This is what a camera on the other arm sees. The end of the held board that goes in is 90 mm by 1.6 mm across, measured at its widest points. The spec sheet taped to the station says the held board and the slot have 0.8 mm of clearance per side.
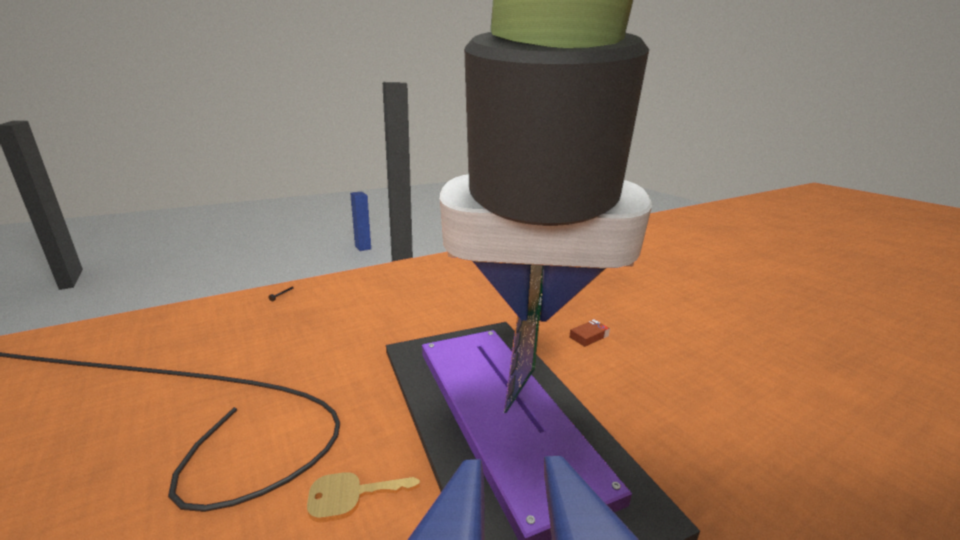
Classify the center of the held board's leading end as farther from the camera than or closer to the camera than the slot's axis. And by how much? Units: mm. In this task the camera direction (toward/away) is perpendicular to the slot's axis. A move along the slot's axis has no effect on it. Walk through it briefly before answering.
Lower end at [514, 342], slot at [506, 382]
Gap along the axis ≈ 34.4 mm
Pushed straight in, it lands at [510, 387]
Its miss has a component of 4.9 px closer to the camera
Scale that way ≈ 0.99 px/mm
Offset = 4.9 / 0.99 = 4.9 mm
Answer: 4.9 mm closer
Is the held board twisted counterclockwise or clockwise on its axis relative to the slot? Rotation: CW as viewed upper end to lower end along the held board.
clockwise
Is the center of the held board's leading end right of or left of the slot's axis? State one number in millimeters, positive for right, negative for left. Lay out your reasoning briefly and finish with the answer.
Lower end at [514, 342], slot at [506, 382]
Gap along the axis ≈ 34.4 mm
Pushed straight in, it lands at [510, 387]
Its miss has a component of 5.0 px right
Scale that way ≈ 1.55 px/mm
Offset = 5.0 / 1.55 = 3.2 mm
Answer: 3.2
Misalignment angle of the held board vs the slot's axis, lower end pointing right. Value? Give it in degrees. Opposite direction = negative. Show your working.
Lower end at [514, 342]
50 mm back along its center line: [538, 295]
If it were straight, that would be at [520, 267]
The difference has a component of 19.3 px right
At about 1.85 px/mm, that's 19.3 / 1.85 = 10.4 mm
Its upper end leans asin(10.4 / 50) = 12° that way, so its lower end points left
Answer: -12
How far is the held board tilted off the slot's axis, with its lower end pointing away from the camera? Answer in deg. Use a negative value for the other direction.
26
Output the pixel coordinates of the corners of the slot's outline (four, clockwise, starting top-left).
[477, 346], [481, 345], [544, 429], [539, 431]
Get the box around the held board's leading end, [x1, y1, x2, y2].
[504, 288, 523, 409]
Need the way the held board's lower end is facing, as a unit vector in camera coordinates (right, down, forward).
[-0.19, 0.62, 0.76]
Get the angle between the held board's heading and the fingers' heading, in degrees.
19
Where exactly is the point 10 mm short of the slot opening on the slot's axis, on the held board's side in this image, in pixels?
[507, 370]
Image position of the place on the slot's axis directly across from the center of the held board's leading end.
[509, 337]
